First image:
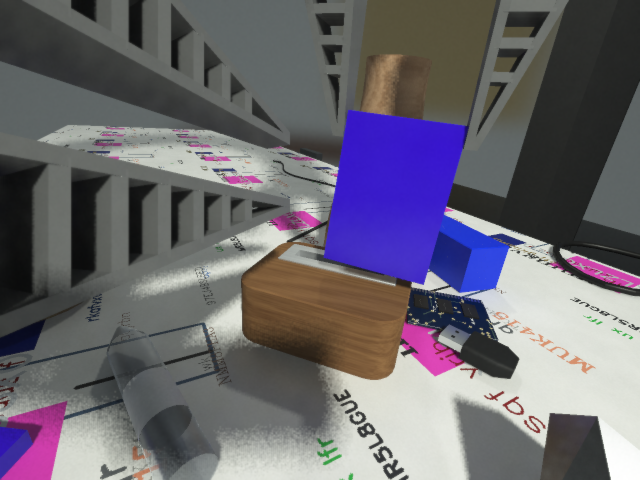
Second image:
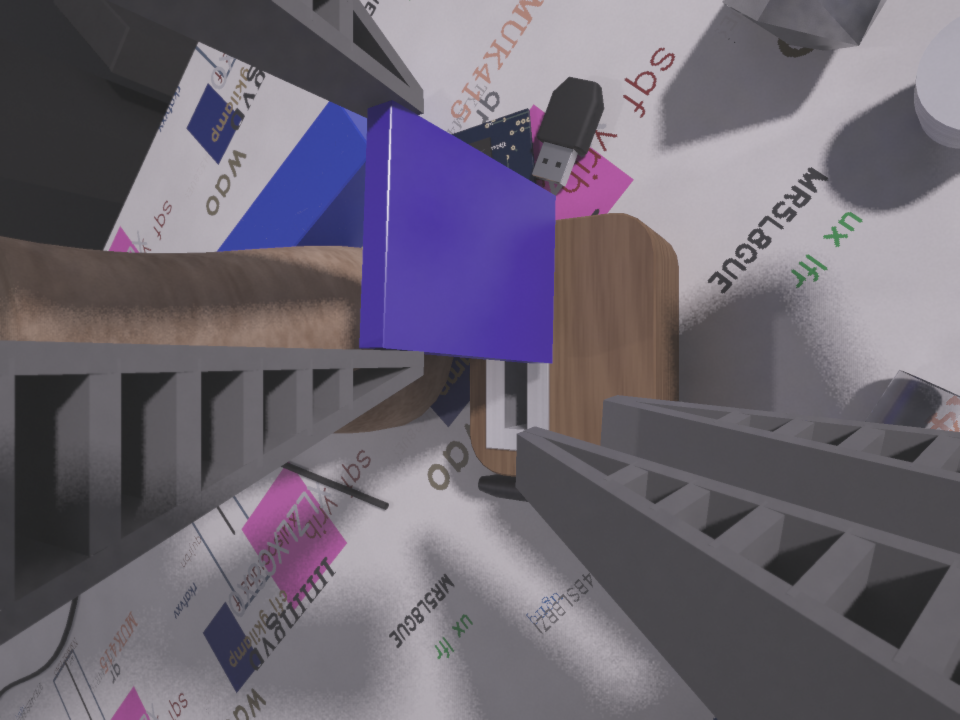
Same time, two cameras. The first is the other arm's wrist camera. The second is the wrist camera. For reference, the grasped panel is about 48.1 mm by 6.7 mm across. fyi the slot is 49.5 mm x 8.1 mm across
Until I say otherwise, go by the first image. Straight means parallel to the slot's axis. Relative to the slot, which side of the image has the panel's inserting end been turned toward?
Left
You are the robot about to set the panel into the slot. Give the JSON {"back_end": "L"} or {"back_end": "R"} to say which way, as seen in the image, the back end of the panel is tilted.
{"back_end": "R"}
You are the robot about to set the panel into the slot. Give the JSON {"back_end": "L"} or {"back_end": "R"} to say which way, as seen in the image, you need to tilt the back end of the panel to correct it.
{"back_end": "L"}
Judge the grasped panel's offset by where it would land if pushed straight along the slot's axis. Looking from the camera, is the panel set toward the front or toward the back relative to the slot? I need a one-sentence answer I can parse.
It is set toward the front.
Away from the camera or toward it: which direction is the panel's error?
Toward the camera.
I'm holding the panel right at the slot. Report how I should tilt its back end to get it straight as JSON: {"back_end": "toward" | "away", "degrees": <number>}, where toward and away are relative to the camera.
{"back_end": "toward", "degrees": 4}
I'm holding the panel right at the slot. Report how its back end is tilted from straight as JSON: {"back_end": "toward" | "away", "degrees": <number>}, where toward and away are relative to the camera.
{"back_end": "away", "degrees": 4}
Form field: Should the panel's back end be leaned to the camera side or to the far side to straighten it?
The back end should be leaned 4° to the camera side.
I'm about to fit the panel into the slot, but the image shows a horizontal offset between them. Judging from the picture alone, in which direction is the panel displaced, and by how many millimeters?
Right, 17.0 mm.
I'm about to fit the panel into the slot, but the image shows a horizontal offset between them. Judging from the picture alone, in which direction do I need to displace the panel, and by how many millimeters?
Left, 17.0 mm.
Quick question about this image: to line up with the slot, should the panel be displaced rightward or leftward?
It should be displaced leftward.
